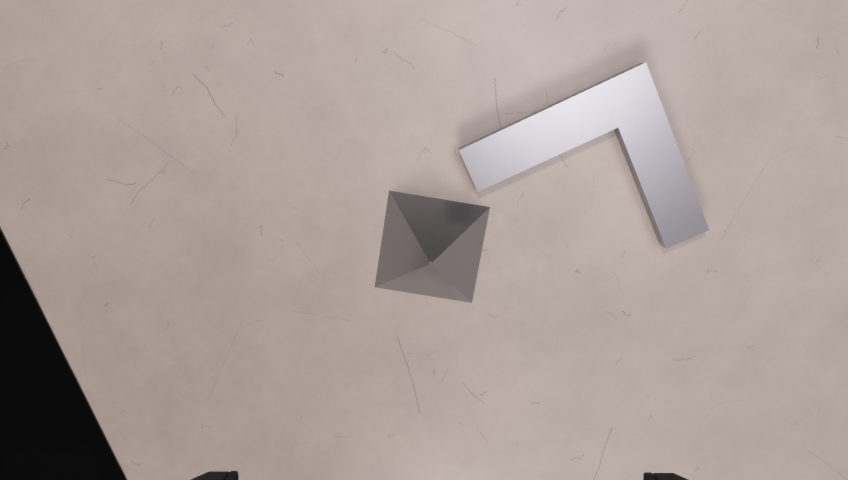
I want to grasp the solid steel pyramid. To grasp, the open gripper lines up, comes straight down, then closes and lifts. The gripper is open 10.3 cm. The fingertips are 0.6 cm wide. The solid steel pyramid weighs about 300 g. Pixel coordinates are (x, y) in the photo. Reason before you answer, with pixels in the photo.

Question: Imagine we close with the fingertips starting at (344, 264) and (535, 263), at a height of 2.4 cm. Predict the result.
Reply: Way in: clear.
The fingers overlap it by 1.0 cm from their tips.
They meet a corner or a slope.
That's too steep for friction to hold.
Answer: It slips out of the fingers as they lift.
